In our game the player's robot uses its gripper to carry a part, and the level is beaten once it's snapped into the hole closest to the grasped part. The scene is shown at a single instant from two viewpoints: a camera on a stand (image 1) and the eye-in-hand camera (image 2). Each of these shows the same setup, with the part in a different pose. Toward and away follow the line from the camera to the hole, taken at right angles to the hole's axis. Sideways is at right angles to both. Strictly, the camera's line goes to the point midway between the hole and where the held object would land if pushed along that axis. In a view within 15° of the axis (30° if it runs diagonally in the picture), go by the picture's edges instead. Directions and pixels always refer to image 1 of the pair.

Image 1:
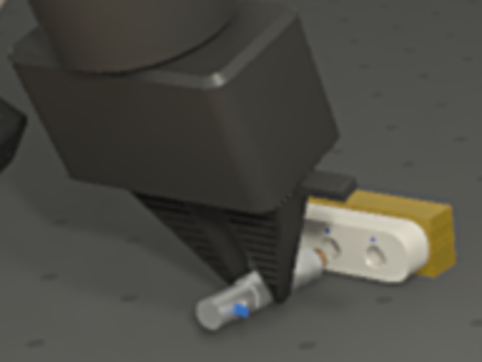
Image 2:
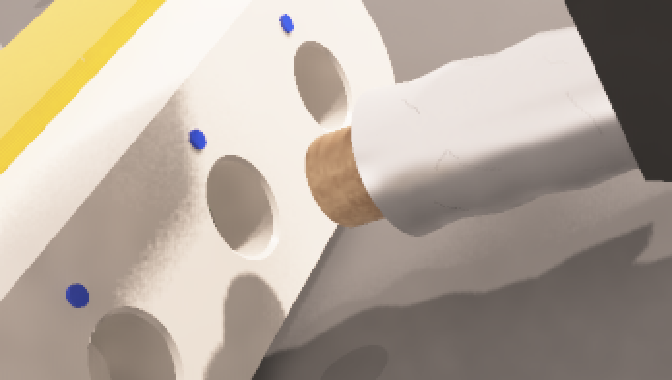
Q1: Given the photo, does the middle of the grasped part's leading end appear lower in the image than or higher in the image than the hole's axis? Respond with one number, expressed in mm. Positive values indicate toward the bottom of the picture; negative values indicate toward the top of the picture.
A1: 1.1
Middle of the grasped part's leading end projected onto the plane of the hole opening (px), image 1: (332, 249)

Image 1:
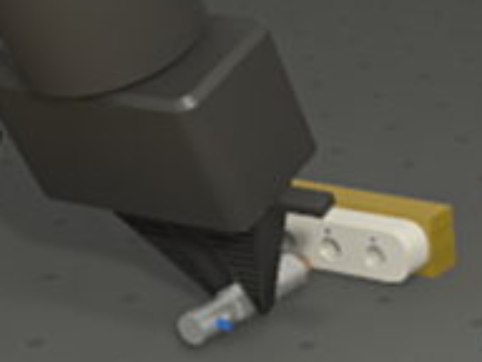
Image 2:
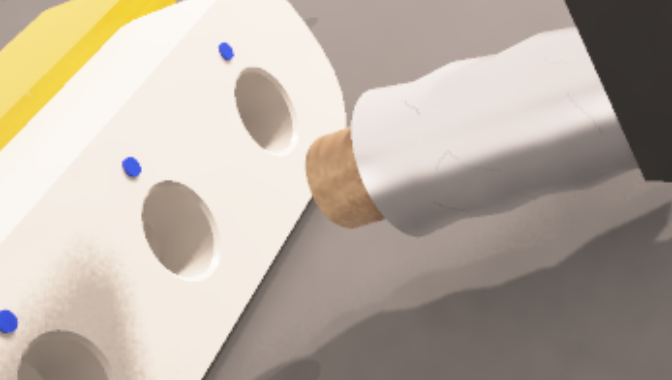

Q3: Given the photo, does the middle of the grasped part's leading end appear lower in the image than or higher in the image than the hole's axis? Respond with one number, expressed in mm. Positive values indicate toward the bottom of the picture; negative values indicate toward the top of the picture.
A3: 0.0
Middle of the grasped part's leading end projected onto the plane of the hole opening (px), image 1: (330, 248)

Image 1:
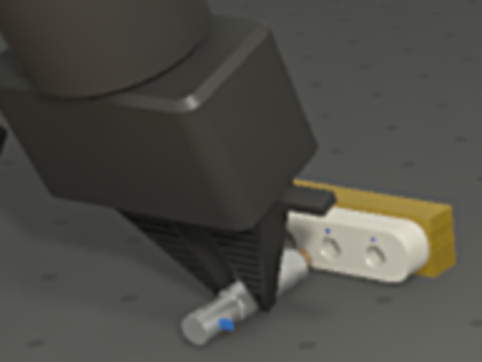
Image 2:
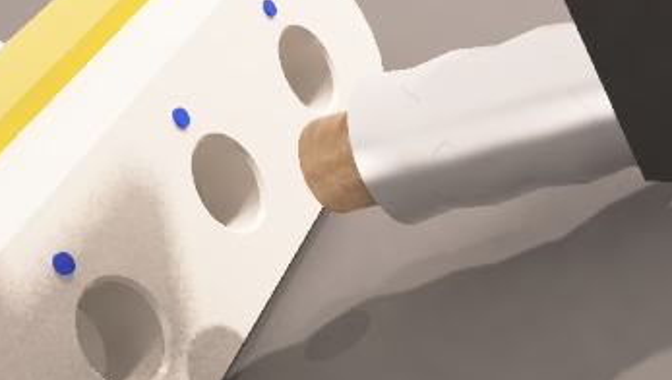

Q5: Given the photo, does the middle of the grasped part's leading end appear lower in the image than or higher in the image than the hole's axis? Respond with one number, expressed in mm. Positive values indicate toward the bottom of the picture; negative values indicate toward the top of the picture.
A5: -2.0
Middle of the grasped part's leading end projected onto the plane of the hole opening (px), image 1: (323, 247)
